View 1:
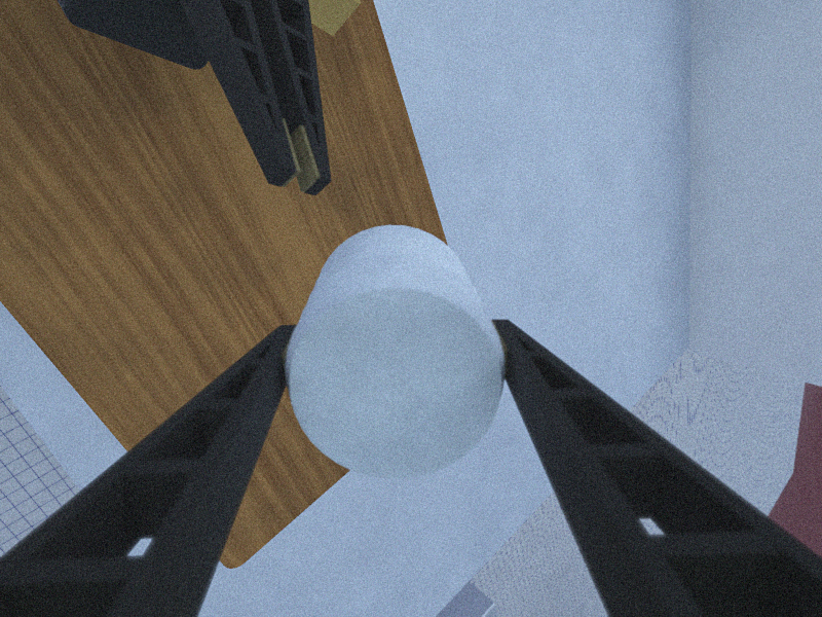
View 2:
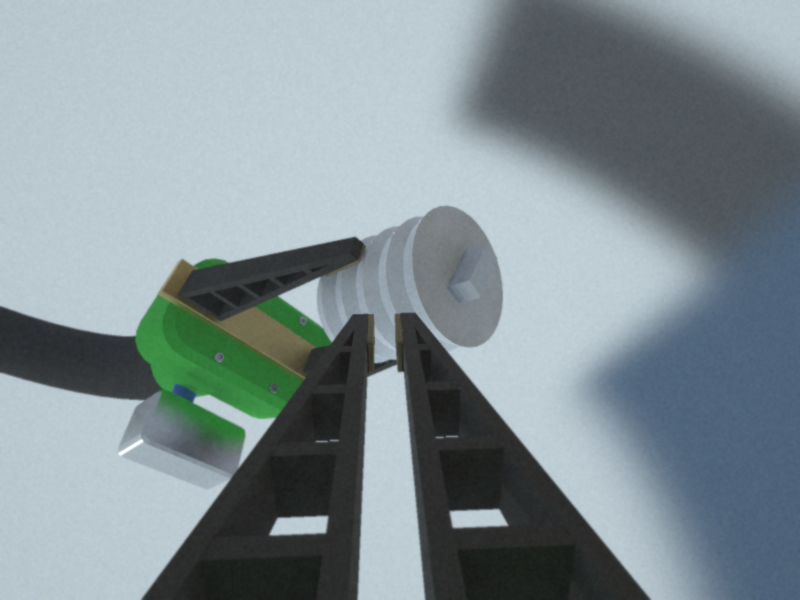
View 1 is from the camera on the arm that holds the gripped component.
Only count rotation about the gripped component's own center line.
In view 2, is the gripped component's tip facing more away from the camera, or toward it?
Toward
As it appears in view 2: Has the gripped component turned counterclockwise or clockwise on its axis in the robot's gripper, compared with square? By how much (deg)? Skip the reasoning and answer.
Clockwise, 12°
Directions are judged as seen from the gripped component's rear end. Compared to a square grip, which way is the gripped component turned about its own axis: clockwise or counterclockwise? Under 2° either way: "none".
Counterclockwise
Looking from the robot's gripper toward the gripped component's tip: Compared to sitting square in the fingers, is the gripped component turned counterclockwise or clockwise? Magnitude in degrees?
Counterclockwise, 12°
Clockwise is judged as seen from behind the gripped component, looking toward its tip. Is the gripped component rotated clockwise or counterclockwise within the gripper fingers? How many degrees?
Counterclockwise, 12°
